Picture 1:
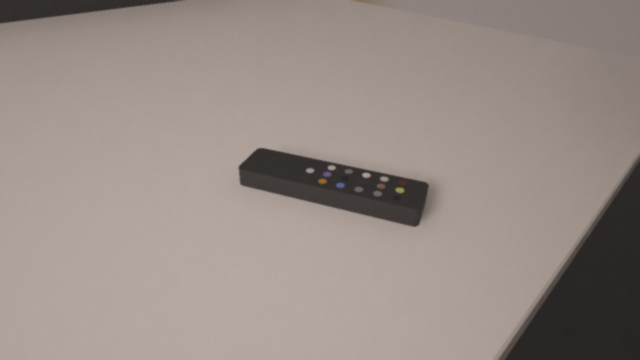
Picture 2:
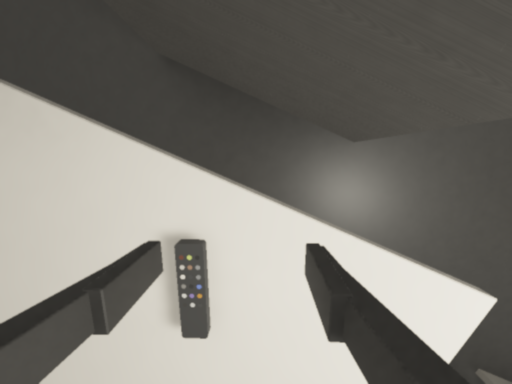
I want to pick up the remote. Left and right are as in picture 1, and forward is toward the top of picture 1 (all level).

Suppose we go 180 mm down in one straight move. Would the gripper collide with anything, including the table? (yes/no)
no
